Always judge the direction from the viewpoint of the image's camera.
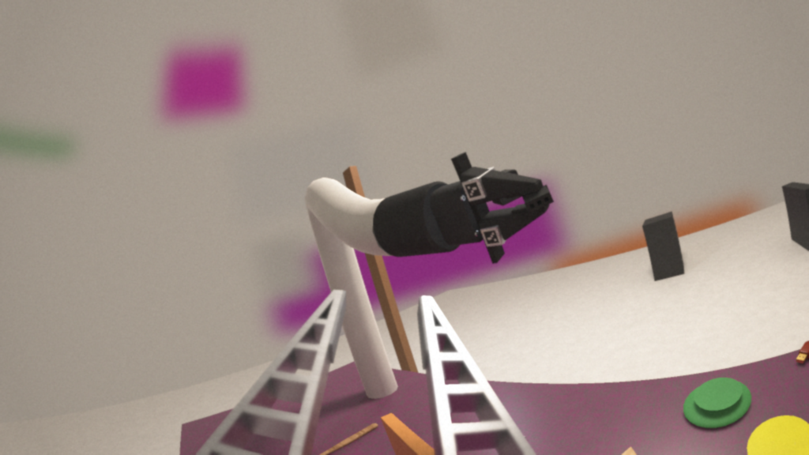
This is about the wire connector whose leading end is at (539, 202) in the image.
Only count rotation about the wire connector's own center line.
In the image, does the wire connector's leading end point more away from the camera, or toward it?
Toward
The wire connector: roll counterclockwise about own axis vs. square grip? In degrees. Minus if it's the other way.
6
